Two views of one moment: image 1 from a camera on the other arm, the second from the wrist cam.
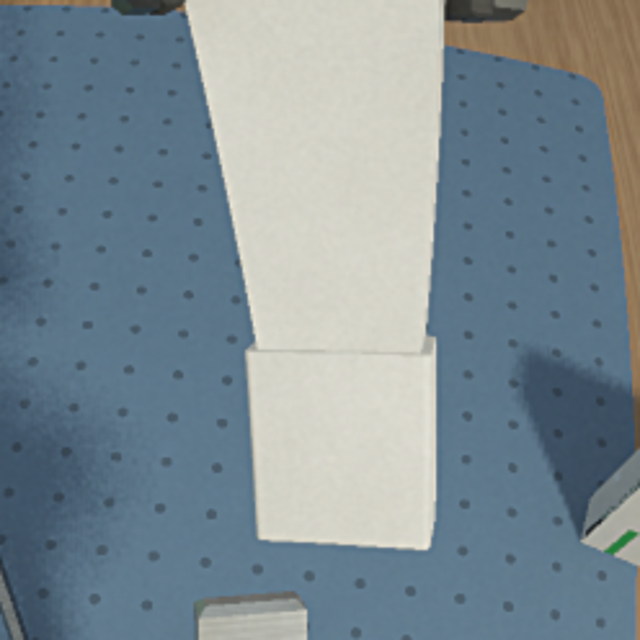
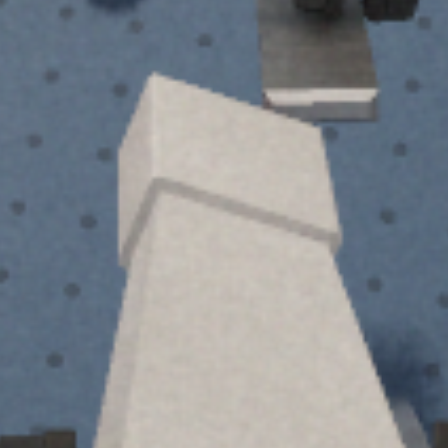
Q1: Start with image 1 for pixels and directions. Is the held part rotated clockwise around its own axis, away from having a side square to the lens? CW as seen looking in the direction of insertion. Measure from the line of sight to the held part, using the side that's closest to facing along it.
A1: Yes

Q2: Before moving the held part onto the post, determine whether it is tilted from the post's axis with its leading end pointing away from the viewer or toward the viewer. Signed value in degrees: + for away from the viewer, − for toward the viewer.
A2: -1

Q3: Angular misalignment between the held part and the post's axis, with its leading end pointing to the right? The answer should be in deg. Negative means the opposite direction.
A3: 2

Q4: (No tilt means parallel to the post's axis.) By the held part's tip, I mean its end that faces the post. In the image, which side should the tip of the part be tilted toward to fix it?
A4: Left

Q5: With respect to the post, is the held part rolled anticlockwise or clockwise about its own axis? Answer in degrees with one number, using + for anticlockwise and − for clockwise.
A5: -23

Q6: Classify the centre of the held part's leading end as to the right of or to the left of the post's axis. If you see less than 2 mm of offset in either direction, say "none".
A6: Right

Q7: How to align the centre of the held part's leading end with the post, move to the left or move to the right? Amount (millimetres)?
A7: Left, 12 mm
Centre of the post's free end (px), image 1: (250, 598)
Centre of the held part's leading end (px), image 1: (348, 527)
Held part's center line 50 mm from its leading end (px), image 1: (327, 97)
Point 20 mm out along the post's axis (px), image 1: (247, 441)
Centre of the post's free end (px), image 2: (321, 110)
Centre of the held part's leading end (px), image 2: (219, 141)
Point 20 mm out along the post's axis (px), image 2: (333, 195)
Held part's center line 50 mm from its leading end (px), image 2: (244, 422)
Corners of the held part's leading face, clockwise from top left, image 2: (151, 71), (323, 128), (284, 209), (116, 156)
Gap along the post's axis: 9 mm
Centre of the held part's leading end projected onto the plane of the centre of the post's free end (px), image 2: (219, 105)
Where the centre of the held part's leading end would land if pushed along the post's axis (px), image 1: (345, 594)
